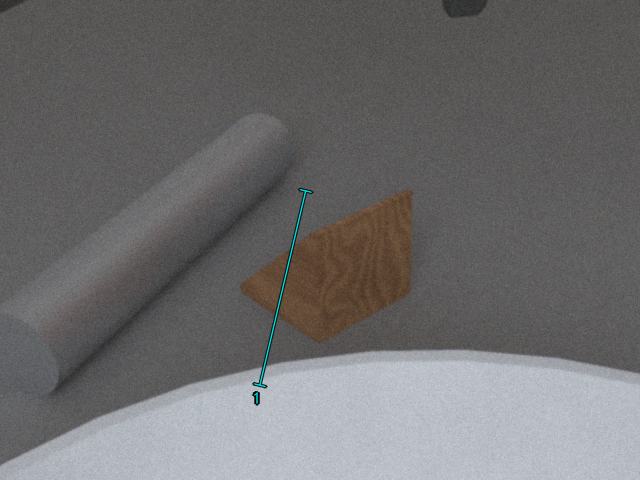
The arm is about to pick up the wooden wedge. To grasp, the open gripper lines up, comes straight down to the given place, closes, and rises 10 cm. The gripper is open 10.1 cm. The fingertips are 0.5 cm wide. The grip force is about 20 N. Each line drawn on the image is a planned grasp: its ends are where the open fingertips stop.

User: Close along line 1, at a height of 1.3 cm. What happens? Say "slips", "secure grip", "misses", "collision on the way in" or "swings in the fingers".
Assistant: slips
